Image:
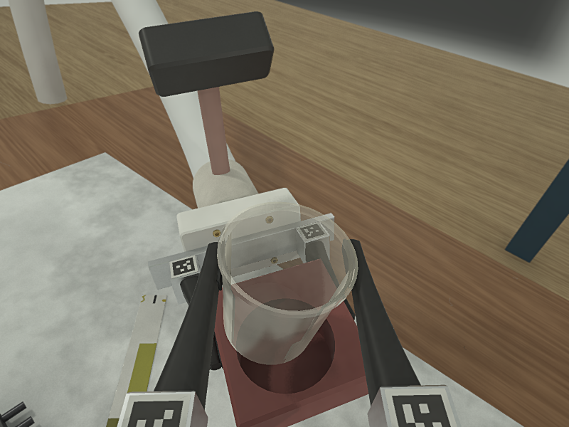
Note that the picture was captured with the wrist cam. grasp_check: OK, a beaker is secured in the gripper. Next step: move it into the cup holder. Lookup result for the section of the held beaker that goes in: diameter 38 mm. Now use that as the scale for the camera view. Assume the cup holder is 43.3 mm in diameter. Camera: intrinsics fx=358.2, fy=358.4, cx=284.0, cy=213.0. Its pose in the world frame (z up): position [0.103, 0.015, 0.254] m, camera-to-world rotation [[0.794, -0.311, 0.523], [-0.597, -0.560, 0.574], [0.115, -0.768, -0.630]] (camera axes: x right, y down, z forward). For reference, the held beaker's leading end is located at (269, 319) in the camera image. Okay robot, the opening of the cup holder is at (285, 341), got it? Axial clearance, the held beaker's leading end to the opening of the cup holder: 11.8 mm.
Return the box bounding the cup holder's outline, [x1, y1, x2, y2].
[236, 298, 335, 393]

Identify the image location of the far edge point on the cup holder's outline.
(282, 298)

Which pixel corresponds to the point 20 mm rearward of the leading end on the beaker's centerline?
(276, 293)

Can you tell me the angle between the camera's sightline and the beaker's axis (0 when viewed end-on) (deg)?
30

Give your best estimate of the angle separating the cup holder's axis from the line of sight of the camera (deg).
26

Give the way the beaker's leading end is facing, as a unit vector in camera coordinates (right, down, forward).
[-0.18, 0.70, 0.69]

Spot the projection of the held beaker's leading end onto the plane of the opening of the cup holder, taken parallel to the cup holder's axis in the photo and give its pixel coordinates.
(270, 332)

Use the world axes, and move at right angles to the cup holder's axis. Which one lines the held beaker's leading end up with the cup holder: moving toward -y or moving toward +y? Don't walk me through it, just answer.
-y

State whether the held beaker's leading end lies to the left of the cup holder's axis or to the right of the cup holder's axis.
left

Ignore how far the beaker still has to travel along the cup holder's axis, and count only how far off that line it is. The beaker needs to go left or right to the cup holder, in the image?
Right

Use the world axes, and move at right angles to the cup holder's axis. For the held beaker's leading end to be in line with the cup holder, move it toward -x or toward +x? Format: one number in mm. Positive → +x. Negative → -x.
3.1

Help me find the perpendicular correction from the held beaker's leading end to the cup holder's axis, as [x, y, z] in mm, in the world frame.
[3.1, -7.3, 0.5]

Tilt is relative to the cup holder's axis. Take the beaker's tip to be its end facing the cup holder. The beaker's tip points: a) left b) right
a

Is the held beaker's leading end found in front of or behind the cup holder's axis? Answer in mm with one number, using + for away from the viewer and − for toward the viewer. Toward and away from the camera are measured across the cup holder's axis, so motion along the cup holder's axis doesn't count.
4.4

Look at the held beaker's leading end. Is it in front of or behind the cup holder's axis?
behind

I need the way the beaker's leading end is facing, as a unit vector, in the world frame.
[0.01, 0.11, -0.99]
